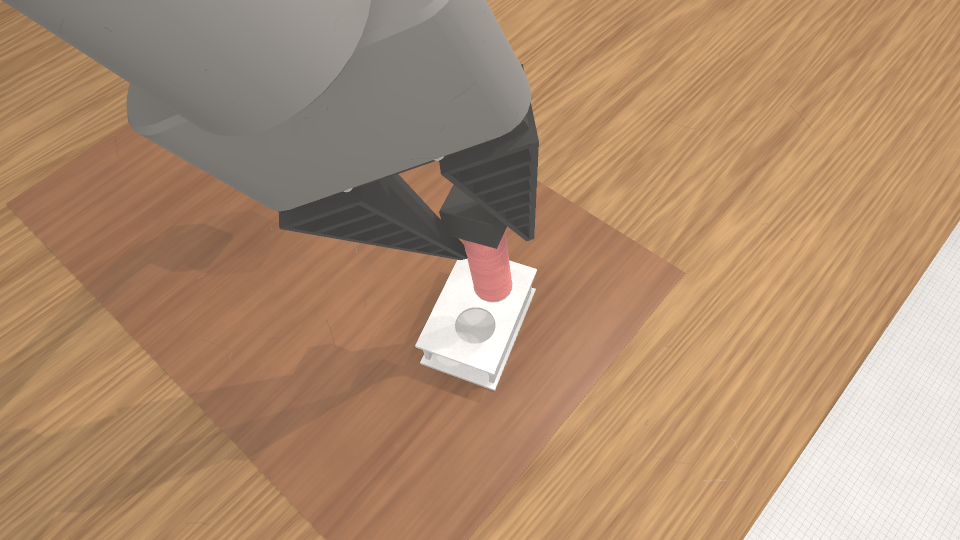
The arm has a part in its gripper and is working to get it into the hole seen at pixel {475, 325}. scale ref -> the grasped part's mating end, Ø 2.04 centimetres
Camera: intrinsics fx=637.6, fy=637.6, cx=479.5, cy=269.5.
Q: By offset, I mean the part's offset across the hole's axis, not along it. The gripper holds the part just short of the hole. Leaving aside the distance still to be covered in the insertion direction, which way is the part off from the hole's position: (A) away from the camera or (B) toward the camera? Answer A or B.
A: A
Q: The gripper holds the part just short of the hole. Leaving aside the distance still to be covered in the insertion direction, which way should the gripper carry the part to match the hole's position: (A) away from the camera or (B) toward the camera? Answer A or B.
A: B
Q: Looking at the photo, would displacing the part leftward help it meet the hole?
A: Yes
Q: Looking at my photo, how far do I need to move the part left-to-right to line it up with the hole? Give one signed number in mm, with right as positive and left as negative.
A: -11.5 mm
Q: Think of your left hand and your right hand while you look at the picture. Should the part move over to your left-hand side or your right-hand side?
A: It should move over to the left-hand side.
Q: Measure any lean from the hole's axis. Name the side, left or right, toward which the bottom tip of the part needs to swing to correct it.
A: left
